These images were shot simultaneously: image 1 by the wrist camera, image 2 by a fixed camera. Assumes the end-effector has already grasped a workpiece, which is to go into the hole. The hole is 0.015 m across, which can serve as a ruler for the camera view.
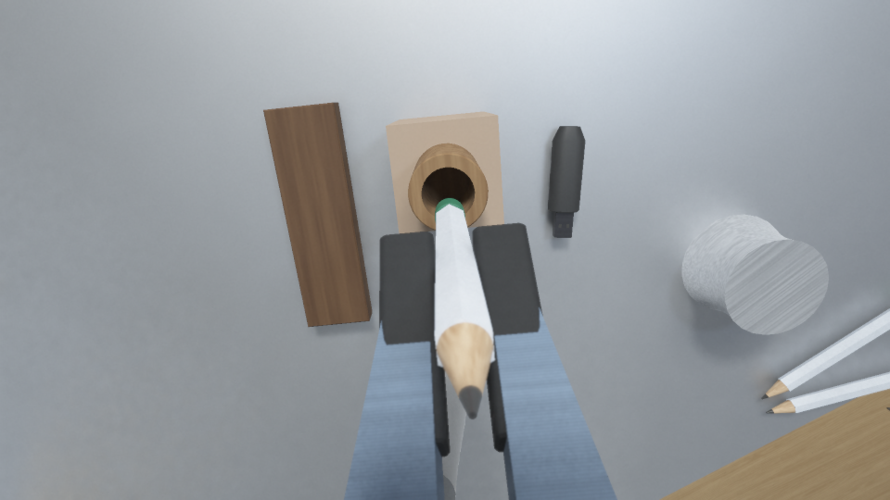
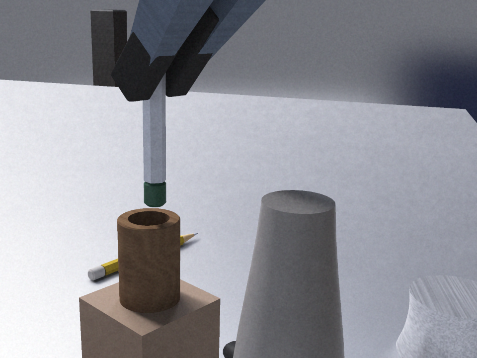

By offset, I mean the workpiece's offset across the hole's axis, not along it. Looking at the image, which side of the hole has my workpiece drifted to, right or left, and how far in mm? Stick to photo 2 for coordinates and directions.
Right, 2.3 mm
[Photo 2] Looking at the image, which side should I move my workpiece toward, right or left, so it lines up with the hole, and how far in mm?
Left, 2.3 mm
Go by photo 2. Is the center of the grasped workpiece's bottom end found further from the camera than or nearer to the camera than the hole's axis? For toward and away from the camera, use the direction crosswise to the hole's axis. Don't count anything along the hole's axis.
nearer
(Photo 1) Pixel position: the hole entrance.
[448, 194]
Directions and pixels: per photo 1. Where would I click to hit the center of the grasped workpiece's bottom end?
[449, 211]
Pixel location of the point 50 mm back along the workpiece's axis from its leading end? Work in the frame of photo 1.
[456, 274]
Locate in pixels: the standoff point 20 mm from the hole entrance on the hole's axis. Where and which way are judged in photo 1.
[449, 209]
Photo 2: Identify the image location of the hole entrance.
[148, 218]
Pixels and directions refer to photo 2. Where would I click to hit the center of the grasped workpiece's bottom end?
[155, 204]
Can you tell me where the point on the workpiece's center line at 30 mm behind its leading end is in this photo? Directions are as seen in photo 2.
[154, 120]
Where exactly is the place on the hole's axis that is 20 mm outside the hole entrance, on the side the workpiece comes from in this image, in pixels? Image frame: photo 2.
[148, 164]
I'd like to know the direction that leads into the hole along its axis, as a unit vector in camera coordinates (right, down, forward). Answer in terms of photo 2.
[-0.03, 0.96, 0.28]
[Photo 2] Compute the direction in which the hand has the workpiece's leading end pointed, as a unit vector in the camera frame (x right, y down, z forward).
[-0.03, 0.96, 0.27]
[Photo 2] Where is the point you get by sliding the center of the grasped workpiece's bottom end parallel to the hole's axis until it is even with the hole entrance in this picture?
[155, 220]
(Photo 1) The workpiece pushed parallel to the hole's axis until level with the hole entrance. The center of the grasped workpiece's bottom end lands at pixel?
[449, 207]
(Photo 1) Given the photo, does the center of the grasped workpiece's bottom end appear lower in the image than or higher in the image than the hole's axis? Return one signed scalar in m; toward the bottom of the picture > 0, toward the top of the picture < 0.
0.0037
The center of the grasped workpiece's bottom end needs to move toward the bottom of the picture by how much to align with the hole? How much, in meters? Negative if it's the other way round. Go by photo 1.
-0.0037
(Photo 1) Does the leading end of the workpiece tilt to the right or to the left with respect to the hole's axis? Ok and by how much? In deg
0°
